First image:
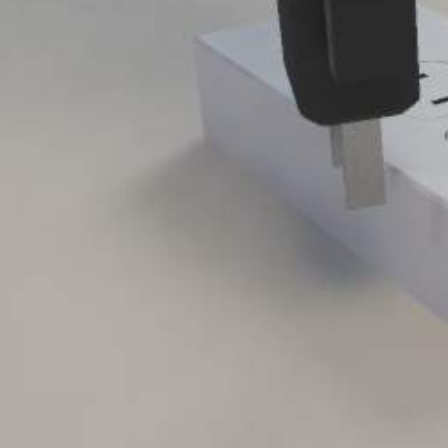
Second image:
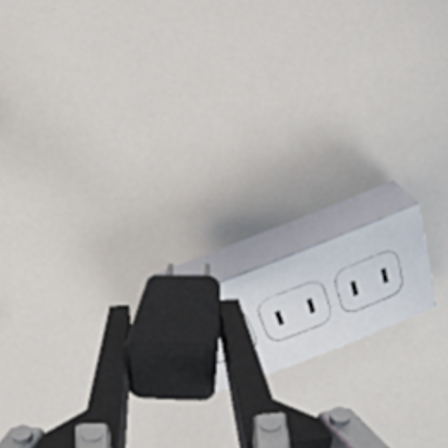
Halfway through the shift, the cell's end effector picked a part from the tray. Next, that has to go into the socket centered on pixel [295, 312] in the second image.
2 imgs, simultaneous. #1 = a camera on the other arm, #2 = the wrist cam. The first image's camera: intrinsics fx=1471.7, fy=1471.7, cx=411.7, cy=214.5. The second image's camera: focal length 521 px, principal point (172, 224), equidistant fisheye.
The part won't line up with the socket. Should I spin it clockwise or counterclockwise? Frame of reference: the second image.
Spin it 20° counterclockwise.

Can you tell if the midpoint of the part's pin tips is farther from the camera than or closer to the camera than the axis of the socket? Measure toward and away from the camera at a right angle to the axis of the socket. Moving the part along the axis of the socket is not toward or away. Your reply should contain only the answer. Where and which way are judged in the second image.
closer

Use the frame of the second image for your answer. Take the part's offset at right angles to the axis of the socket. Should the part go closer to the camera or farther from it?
Farther

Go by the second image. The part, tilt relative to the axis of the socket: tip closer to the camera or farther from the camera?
farther

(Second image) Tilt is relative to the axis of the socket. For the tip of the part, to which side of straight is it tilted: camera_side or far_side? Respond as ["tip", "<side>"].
["tip", "far_side"]
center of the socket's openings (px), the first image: (429, 88)
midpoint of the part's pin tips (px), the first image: (358, 184)
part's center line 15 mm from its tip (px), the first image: (352, 107)
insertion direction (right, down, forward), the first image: [0.05, 0.89, 0.46]
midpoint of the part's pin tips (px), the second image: (189, 271)
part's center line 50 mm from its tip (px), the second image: (172, 359)
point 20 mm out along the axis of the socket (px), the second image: (308, 343)
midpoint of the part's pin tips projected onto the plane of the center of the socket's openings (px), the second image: (189, 269)
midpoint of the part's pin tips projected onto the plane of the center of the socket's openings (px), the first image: (359, 190)
